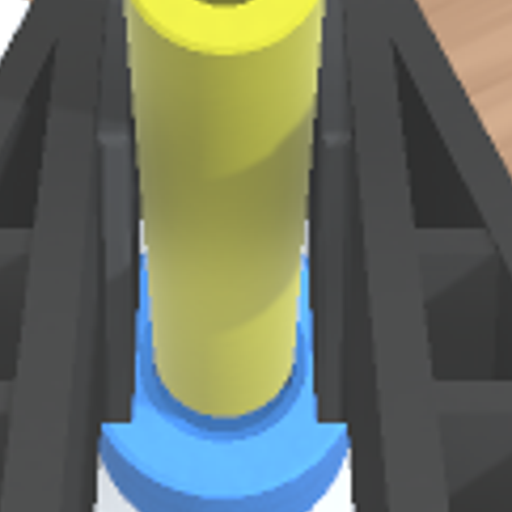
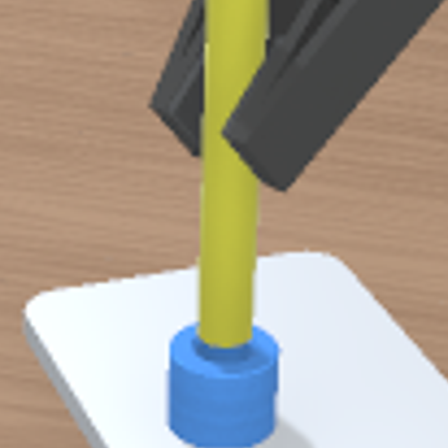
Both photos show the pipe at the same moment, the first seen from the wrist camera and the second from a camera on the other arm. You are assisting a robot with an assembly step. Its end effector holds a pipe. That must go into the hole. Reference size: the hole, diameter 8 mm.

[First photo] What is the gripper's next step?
It's lined up and straight, so push it straight in.
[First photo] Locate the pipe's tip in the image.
[224, 347]
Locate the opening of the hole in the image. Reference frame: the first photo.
[223, 358]
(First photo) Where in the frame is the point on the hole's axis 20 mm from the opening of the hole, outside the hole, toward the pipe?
[223, 249]
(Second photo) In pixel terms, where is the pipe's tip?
[224, 332]
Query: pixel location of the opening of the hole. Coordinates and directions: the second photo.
[224, 346]
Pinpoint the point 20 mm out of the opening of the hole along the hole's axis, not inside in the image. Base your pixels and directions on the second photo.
[229, 218]
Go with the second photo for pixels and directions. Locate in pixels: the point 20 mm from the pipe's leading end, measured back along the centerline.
[229, 204]
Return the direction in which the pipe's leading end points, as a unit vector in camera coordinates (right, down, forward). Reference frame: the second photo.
[-0.05, 0.84, 0.54]
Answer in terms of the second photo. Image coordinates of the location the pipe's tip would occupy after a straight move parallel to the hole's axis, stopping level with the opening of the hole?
[224, 346]
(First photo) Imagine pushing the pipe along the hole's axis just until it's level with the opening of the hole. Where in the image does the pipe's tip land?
[224, 358]
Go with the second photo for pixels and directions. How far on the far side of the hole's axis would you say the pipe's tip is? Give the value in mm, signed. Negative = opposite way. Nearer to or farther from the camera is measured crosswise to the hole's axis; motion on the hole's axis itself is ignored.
0.0
